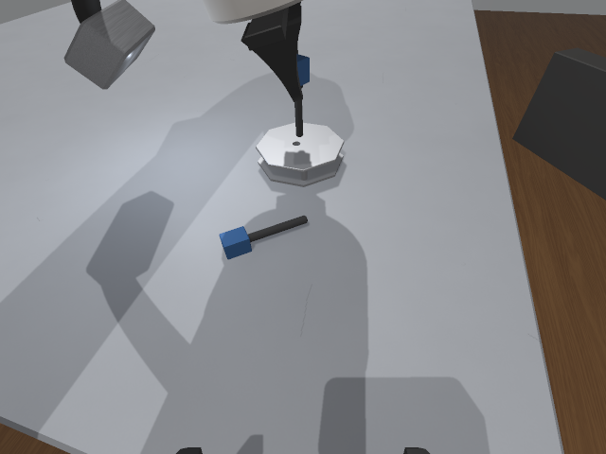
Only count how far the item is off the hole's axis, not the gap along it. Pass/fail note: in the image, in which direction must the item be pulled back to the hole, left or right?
Left
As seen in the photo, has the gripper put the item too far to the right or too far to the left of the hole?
It has put it too far to the right.
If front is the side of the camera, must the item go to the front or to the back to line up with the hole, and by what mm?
To the back, 4.5 mm.
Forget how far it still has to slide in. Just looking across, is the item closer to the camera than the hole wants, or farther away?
closer
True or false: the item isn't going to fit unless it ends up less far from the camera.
False
